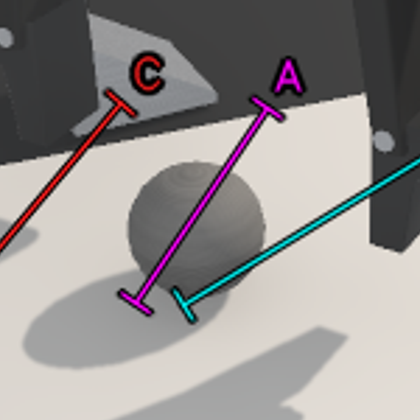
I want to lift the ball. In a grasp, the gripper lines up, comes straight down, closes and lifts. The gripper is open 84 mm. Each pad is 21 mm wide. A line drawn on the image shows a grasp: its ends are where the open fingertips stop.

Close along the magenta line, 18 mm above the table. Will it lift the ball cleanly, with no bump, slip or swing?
Yes
